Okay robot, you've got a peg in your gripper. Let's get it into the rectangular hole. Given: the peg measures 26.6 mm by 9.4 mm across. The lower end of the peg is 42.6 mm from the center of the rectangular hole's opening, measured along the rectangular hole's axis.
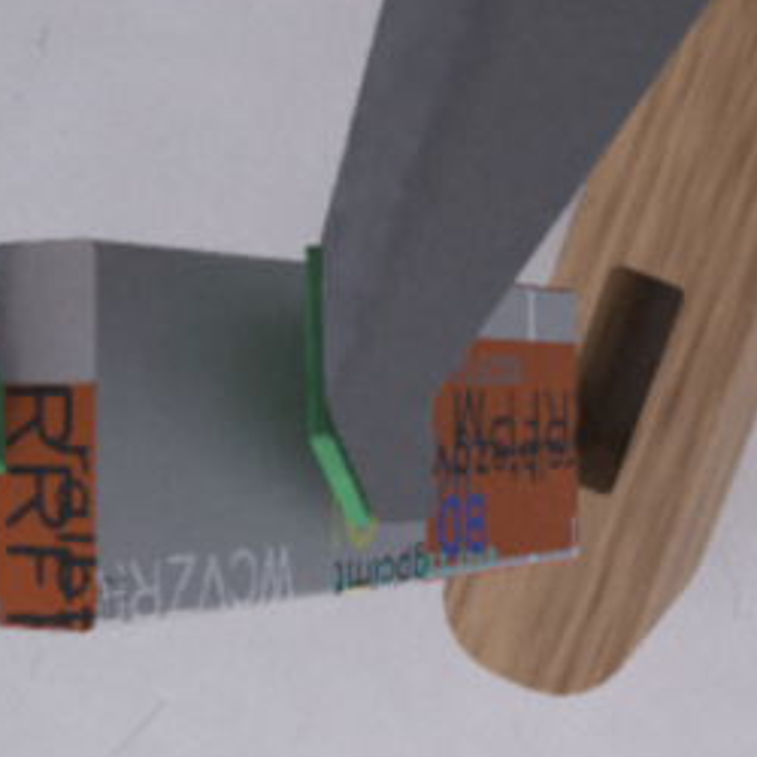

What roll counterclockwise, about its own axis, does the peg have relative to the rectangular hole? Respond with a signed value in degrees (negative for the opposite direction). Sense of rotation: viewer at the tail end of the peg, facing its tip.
23

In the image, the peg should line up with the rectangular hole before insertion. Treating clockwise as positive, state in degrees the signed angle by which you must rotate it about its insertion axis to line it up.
+23°

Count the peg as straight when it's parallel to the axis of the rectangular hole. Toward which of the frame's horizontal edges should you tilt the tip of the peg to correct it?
Toward the top edge
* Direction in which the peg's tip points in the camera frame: [0.45, 0.00, 0.89]
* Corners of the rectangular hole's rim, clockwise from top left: (612, 260), (688, 290), (610, 498), (536, 468)
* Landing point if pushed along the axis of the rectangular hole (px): (622, 376)
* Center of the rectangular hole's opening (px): (611, 380)

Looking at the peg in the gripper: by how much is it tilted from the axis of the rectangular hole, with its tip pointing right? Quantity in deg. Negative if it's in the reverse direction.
15

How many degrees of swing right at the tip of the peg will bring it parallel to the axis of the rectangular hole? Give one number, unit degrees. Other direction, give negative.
-15
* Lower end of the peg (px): (535, 425)

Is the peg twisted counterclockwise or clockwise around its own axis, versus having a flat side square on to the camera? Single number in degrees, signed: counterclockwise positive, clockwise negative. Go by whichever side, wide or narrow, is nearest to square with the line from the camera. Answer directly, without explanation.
-1
